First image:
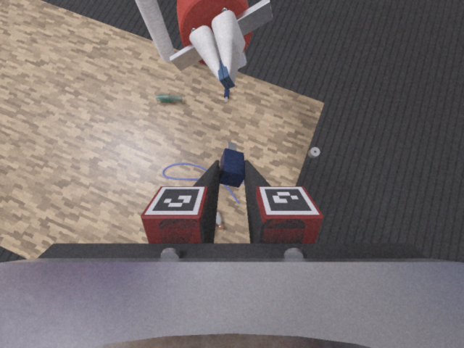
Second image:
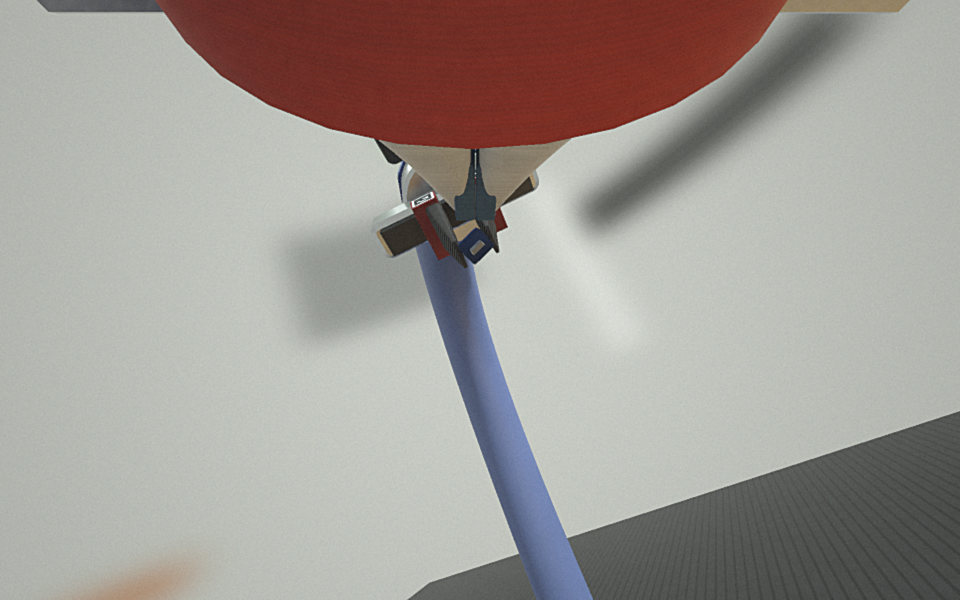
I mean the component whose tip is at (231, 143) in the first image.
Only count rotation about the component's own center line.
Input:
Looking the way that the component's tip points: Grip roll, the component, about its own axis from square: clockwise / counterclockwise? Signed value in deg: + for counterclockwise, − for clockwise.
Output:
-19

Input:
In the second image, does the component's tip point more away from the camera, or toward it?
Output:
toward

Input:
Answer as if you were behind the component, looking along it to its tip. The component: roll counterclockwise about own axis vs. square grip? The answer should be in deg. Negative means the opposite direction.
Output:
-19
